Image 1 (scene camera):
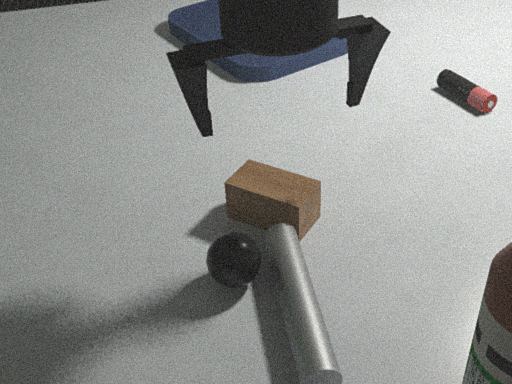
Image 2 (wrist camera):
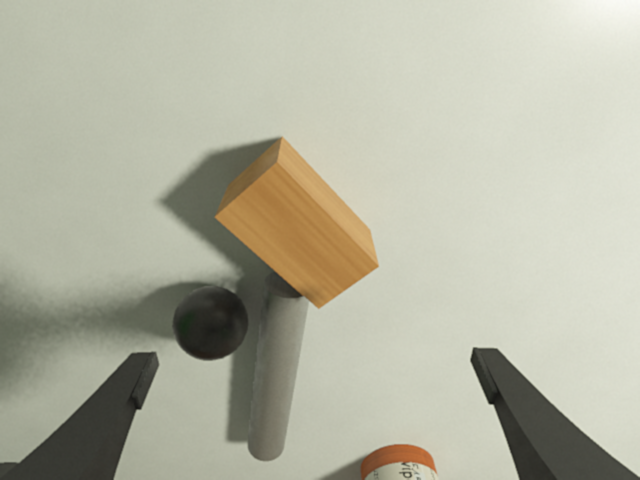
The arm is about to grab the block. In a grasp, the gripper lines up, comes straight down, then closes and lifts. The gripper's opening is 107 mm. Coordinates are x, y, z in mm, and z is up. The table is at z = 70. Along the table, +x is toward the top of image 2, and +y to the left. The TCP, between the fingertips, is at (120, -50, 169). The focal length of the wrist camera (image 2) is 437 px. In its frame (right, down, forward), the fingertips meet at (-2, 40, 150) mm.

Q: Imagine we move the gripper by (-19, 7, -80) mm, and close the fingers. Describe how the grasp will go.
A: It slips out as the fingers close.

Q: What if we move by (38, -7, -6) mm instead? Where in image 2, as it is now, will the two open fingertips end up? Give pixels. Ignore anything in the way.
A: (164, 254) and (508, 250)

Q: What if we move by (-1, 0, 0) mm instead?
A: (159, 360) and (470, 356)

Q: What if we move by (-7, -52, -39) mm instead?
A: (312, 300) and (560, 297)

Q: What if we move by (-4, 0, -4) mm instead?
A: (163, 357) and (465, 353)

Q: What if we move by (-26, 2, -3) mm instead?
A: (168, 403) and (451, 399)

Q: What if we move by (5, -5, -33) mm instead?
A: (192, 287) and (458, 284)

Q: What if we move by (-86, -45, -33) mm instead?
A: (298, 432) and (508, 429)
